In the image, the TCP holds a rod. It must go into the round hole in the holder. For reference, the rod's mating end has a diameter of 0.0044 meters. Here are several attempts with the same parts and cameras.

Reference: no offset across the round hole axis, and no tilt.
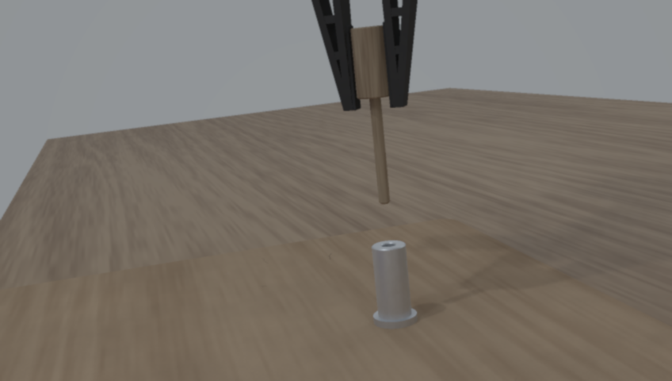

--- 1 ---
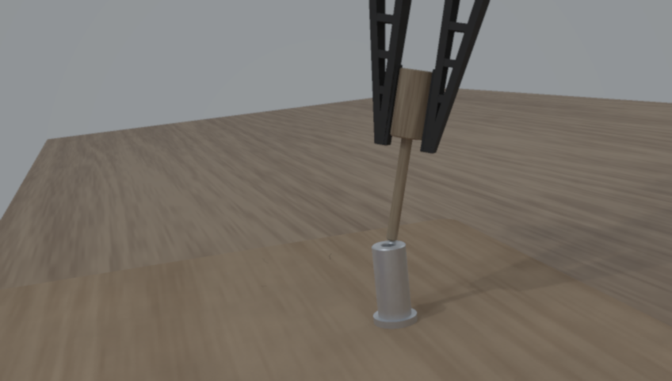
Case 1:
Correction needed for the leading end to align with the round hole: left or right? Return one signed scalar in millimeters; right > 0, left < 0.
-1
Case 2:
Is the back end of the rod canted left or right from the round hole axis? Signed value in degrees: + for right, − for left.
14
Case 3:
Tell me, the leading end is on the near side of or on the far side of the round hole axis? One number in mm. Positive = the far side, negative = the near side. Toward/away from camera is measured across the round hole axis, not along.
4
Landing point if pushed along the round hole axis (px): (391, 241)
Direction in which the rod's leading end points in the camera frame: [-0.14, 0.98, 0.15]

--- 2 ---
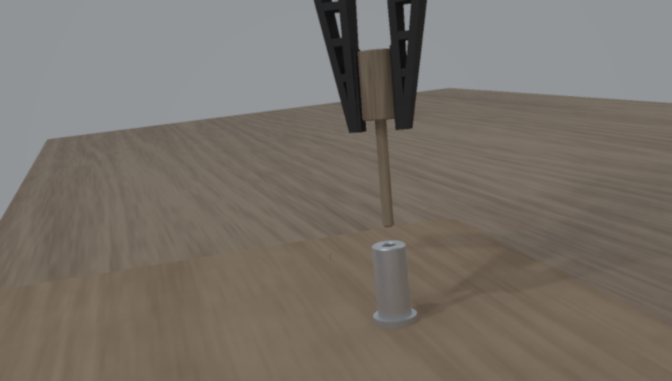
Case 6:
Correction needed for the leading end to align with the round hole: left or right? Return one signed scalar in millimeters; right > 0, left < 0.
-1
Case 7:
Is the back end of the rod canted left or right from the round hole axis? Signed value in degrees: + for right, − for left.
1
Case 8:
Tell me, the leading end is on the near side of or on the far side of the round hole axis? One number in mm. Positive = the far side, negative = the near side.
-3
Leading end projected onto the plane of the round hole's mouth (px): (390, 246)
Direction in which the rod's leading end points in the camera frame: [0.08, 0.99, 0.10]

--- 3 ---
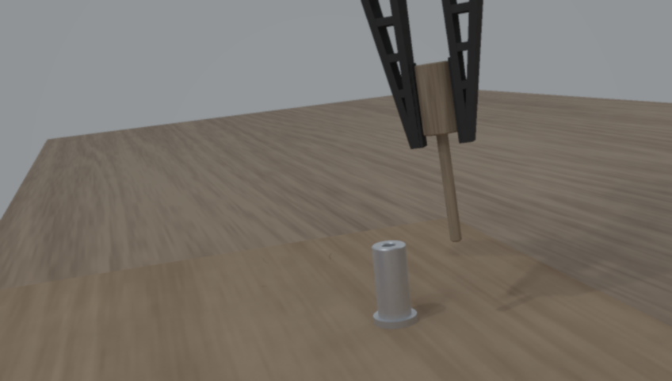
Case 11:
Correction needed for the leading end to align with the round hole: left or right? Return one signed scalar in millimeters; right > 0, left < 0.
-26
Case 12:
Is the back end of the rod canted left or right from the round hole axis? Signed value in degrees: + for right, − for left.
-3
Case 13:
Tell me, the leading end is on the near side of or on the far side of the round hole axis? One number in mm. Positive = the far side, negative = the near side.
-7
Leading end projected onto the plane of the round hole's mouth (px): (456, 244)
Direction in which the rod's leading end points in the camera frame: [0.15, 0.98, 0.12]

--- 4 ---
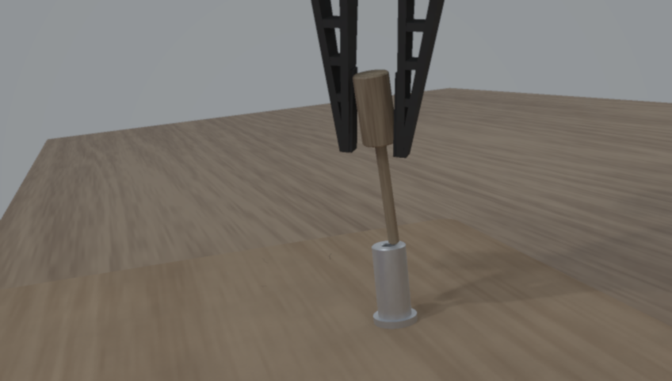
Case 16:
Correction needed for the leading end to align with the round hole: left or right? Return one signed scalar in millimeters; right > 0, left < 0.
-2
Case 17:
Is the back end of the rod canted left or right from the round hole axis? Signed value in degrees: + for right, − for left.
-2
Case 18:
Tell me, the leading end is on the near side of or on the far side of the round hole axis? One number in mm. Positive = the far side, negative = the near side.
-1
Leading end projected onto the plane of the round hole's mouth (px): (394, 244)
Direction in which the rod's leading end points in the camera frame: [0.15, 0.94, 0.31]

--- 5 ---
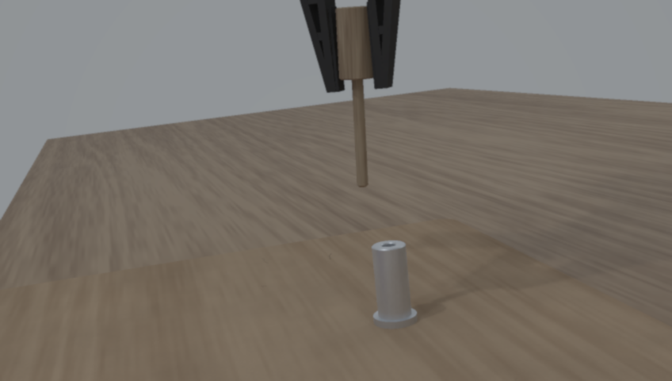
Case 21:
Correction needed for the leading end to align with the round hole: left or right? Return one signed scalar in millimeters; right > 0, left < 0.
8
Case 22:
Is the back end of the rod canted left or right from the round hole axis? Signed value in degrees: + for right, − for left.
3
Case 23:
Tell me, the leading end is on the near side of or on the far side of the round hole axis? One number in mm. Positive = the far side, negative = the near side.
-1
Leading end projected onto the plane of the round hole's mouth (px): (368, 247)
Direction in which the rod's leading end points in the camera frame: [0.06, 0.98, 0.20]

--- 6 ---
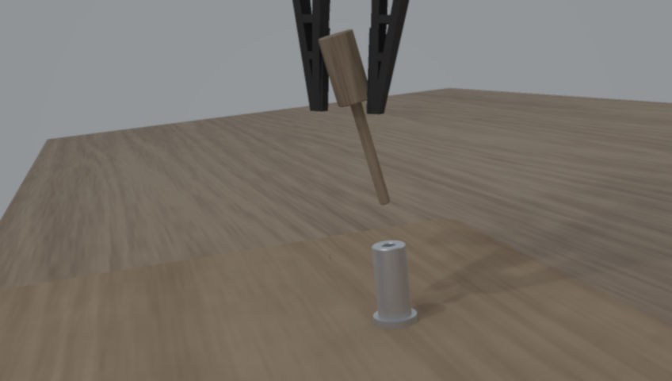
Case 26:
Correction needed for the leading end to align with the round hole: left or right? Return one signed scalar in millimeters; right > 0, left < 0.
0
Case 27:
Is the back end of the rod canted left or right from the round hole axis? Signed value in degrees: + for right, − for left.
-11
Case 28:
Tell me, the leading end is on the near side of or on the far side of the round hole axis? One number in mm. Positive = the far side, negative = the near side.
0
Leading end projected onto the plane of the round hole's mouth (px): (389, 244)
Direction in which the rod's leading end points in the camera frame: [0.29, 0.93, 0.21]

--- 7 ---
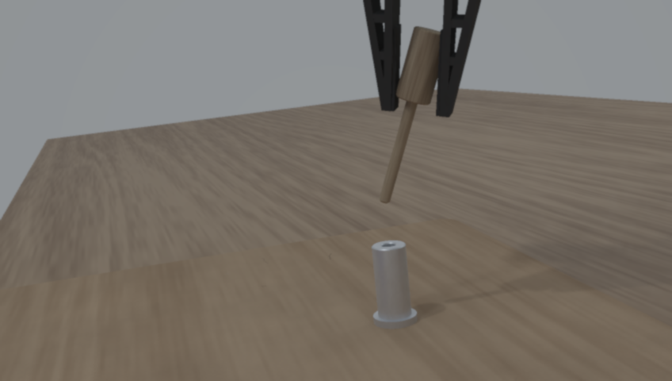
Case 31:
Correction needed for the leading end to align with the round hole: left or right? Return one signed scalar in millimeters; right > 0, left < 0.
0
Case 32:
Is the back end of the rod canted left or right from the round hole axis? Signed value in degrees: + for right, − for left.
20
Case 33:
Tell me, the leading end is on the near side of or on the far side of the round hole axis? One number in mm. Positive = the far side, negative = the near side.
0
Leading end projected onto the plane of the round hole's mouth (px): (388, 244)
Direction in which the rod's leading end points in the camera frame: [-0.24, 0.93, 0.29]
